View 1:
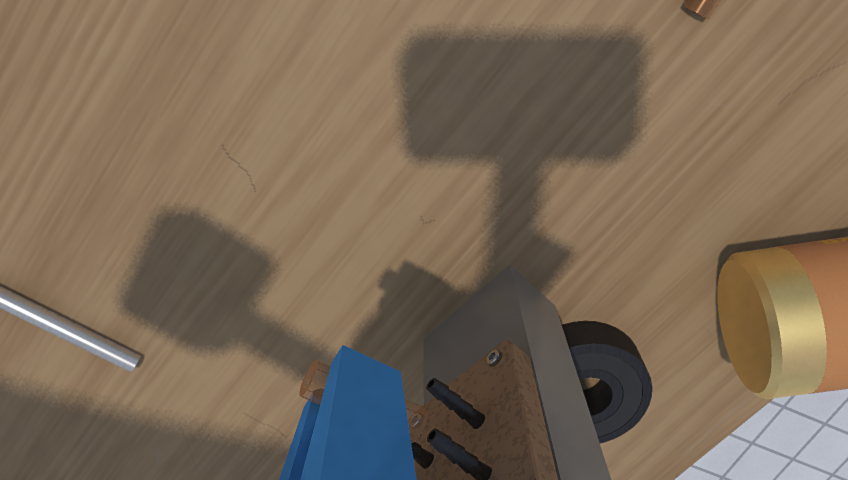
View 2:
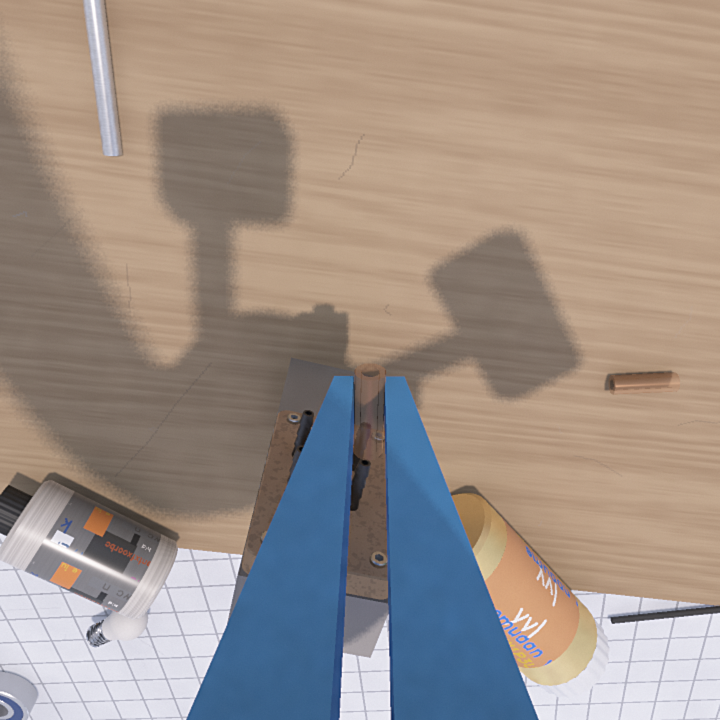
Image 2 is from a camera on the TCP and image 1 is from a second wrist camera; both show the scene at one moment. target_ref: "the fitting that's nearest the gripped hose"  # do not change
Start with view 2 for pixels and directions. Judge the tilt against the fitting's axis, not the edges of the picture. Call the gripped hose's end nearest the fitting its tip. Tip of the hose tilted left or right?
Right
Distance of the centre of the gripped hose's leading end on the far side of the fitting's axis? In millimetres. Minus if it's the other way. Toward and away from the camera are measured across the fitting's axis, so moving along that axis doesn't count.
0
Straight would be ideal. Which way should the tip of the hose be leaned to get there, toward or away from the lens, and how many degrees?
Toward the lens, 5°
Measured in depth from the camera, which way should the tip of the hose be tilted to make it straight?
Toward the camera
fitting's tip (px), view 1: [432, 435]
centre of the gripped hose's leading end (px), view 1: [418, 425]
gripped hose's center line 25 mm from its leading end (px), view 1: [311, 379]
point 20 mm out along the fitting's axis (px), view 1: [361, 382]
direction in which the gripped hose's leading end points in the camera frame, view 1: [0.85, 0.44, 0.28]
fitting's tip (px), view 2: [365, 462]
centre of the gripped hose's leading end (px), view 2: [367, 451]
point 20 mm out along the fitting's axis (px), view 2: [383, 403]
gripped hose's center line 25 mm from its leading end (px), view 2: [370, 374]
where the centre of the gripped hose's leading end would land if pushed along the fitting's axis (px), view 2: [364, 462]
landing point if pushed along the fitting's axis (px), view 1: [431, 435]
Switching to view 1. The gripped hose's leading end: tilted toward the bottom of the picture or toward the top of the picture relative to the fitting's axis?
up
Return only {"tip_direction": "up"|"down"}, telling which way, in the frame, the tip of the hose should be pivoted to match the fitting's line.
{"tip_direction": "down"}
